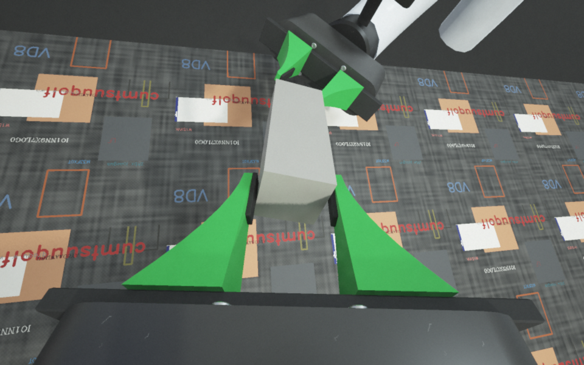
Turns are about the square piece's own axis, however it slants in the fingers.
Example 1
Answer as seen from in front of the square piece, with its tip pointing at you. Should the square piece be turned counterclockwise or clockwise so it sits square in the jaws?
clockwise
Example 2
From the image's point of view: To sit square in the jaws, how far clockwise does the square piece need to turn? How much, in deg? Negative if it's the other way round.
-14
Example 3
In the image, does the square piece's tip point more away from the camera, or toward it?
away
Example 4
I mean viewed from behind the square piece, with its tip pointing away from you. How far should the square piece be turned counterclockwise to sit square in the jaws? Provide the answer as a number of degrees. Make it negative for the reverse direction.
+14
